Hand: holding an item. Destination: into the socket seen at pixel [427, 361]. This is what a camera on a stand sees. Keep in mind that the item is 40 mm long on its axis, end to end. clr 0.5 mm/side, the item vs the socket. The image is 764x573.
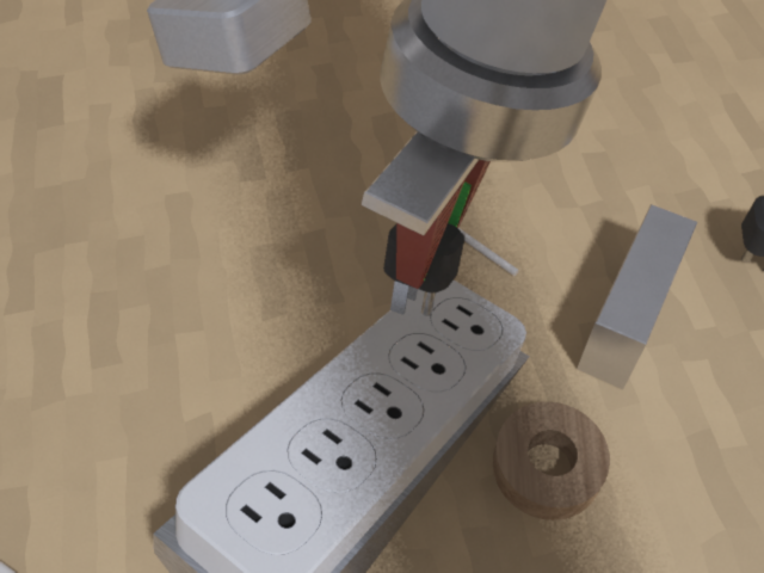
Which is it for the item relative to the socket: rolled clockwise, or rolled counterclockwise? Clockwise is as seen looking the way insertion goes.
counterclockwise
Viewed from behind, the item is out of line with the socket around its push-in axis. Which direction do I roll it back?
Clockwise
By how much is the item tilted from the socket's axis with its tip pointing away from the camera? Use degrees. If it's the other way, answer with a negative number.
-8
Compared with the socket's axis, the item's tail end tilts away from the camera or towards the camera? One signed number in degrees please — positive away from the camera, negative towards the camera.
8
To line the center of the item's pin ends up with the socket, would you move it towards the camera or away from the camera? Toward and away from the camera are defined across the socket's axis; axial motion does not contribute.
towards
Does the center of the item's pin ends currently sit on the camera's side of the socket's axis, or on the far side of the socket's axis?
far side
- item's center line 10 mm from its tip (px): (417, 290)
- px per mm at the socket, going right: 2.3
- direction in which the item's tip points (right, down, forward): [-0.12, 0.83, 0.55]
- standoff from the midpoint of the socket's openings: 0.015 m
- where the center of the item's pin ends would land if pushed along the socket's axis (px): (407, 333)
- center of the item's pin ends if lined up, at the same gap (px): (434, 337)
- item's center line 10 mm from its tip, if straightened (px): (418, 292)
